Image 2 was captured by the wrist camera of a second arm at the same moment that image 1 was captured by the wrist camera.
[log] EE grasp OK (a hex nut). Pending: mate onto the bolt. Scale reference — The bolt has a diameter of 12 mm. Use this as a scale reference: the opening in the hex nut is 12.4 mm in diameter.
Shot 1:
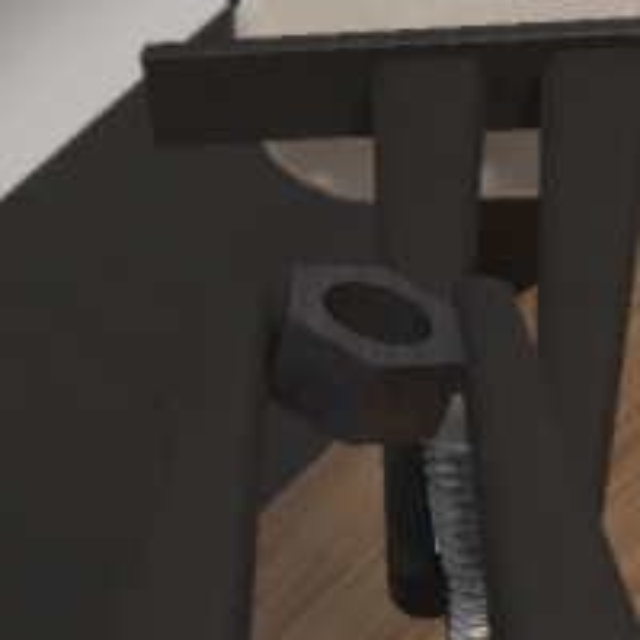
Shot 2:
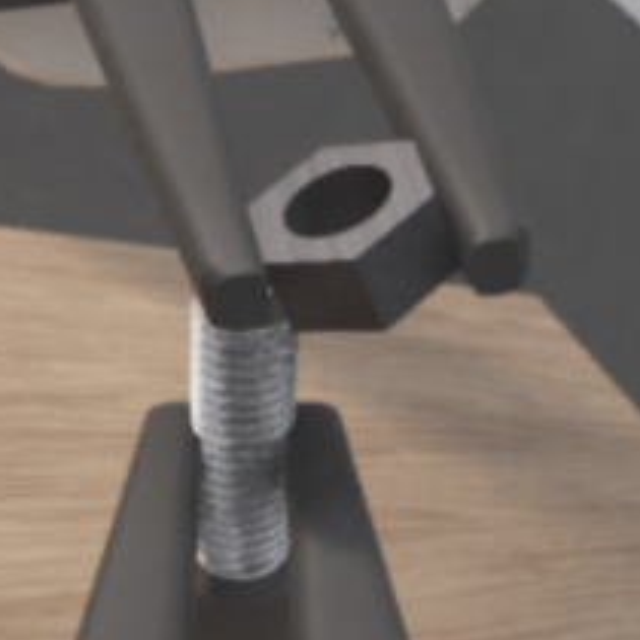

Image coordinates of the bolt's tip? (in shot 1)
[474, 417]
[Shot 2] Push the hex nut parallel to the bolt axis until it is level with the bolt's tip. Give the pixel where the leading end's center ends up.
[367, 301]
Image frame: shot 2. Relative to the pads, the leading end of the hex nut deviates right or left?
right
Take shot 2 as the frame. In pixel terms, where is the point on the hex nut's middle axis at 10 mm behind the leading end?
[338, 201]
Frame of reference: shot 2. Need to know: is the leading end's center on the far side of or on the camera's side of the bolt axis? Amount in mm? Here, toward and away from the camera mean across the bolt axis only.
0.9 mm to the far side
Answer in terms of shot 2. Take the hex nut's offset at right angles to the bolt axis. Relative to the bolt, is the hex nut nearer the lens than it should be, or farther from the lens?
Farther
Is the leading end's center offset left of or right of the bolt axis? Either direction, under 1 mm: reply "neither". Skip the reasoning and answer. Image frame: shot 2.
right
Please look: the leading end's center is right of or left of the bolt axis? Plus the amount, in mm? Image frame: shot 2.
13.2 mm right
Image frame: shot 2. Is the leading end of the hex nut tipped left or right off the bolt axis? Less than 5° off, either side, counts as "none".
right
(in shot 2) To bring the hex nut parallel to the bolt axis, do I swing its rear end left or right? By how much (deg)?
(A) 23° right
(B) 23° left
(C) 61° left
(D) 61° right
A
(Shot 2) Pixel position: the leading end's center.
[369, 272]
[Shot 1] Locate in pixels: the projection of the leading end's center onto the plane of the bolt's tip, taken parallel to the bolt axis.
[355, 422]
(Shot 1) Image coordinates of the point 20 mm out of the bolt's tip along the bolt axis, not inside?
[457, 252]
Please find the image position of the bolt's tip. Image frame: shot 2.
[246, 300]
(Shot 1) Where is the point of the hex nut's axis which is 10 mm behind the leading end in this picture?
[377, 314]
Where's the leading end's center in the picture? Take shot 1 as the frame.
[350, 391]
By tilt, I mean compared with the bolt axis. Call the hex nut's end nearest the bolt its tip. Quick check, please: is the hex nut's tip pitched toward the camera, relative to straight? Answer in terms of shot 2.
No
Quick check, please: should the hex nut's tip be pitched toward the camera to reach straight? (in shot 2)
Yes
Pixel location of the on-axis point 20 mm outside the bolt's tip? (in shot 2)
[251, 143]
